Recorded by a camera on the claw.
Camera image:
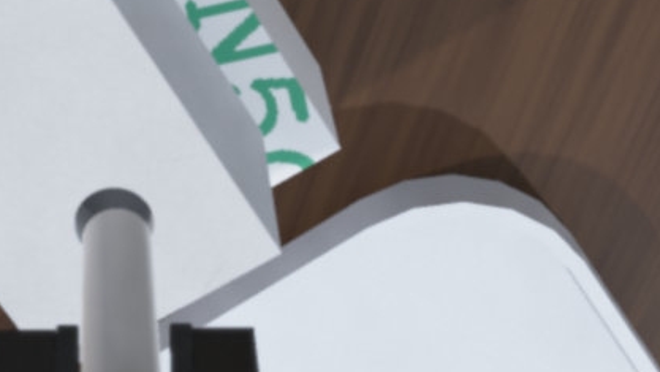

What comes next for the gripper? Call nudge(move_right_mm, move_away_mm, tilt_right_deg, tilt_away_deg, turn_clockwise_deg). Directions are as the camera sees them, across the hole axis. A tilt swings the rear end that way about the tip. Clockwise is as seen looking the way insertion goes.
nudge(-0.4, 6.7, -2, 0, 0)
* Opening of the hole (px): (114, 223)
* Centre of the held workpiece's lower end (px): (116, 239)
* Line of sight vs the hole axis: 26.8°
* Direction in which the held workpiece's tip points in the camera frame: [0.01, -0.48, 0.88]
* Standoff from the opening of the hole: 0.0173 m
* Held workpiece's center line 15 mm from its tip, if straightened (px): (115, 306)
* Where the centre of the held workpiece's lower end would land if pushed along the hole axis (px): (118, 173)
